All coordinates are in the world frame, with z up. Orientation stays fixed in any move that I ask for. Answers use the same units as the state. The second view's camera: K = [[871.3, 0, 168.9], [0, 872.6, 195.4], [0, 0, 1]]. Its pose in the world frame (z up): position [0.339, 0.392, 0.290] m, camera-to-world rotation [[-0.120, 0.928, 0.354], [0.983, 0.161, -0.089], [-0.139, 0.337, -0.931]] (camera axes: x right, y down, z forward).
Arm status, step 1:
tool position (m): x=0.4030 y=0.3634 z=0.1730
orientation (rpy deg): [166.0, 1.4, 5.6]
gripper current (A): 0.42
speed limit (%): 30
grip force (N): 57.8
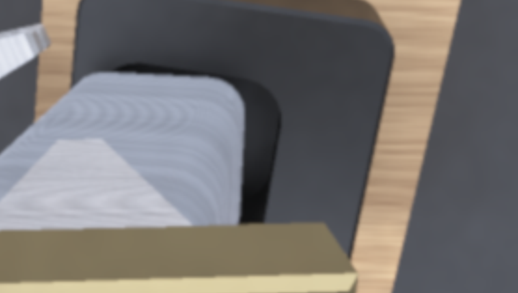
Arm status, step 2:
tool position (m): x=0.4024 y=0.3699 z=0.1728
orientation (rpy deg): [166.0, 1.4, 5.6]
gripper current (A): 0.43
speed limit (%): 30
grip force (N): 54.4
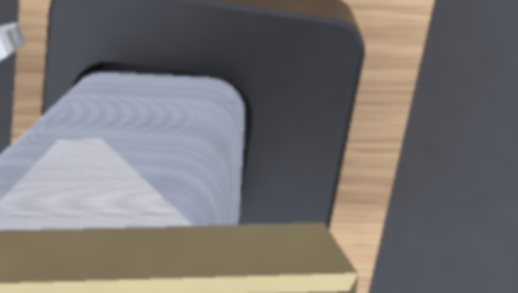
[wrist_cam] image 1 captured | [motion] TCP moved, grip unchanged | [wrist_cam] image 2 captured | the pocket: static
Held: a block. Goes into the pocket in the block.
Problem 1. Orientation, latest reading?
[166.0, 1.4, 5.6]

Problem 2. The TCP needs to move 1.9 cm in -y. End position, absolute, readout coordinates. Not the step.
x=0.4024 y=0.3509 z=0.1728

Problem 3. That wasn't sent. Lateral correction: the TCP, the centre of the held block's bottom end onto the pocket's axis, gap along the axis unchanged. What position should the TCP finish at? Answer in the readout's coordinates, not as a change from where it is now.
x=0.4044 y=0.3688 z=0.1728

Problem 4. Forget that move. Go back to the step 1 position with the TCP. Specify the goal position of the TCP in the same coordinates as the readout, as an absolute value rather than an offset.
x=0.4030 y=0.3634 z=0.1730
